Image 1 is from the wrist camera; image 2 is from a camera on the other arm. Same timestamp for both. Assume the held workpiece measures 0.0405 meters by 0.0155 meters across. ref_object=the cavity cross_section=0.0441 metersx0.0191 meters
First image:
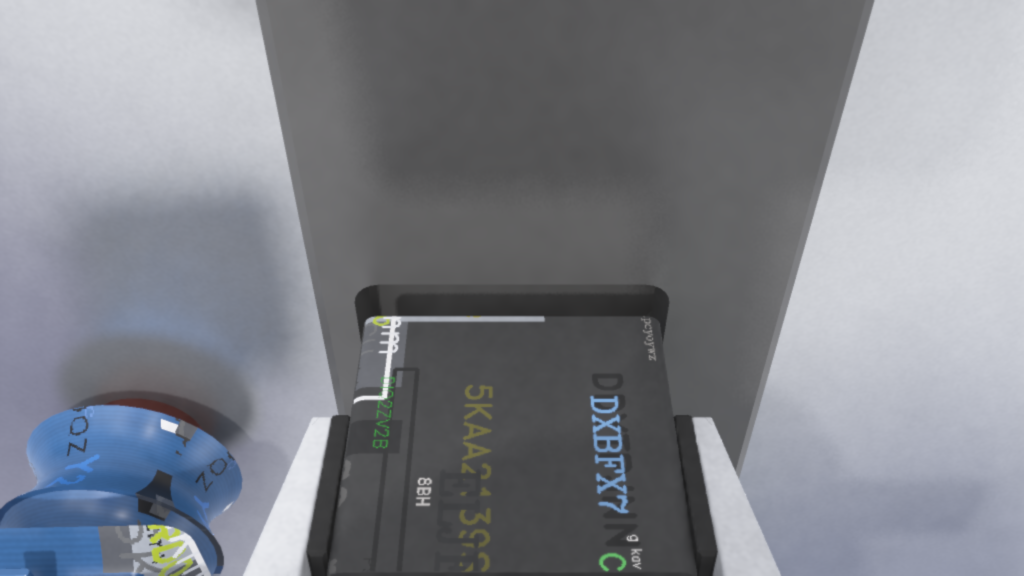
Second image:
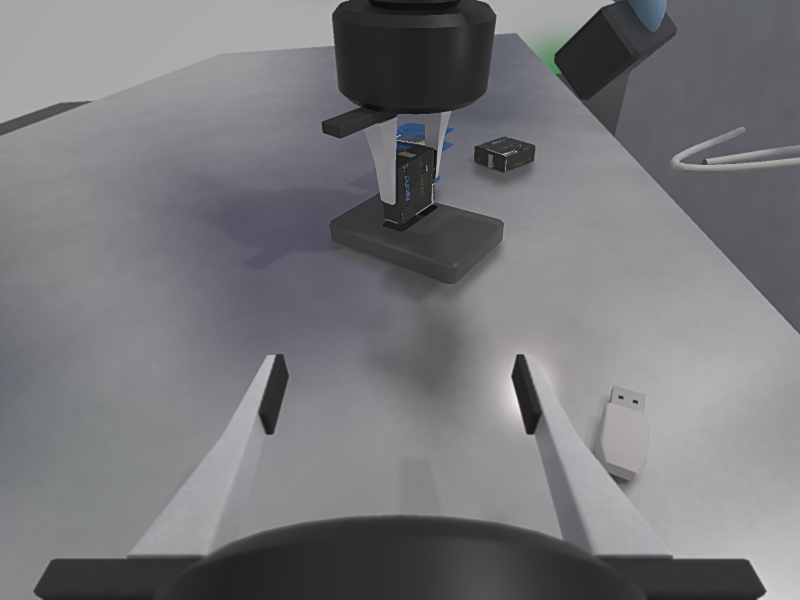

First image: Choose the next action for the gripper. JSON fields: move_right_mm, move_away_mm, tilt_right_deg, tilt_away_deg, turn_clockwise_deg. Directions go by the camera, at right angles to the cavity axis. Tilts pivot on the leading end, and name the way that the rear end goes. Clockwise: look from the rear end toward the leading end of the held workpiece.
{"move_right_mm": 0.0, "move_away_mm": 0.0, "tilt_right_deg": 0, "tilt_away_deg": 0, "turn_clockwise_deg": 0}
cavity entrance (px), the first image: (511, 332)
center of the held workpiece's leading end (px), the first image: (511, 354)
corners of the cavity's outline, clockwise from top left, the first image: (351, 284), (672, 284), (657, 375), (366, 375)
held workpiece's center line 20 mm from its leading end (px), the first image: (511, 472)
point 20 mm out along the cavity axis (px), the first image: (511, 445)
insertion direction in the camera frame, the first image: [0.00, -0.70, 0.71]
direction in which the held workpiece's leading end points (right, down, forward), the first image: [0.00, -0.70, 0.71]
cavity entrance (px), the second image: (410, 215)
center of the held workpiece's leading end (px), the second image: (410, 210)
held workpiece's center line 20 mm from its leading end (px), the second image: (408, 182)
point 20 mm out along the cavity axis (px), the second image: (409, 188)
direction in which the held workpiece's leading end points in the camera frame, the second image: [0.07, 0.78, 0.62]
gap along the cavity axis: 4.2 mm
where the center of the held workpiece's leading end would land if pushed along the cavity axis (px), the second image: (410, 215)
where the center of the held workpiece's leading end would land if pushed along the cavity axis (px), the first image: (511, 332)
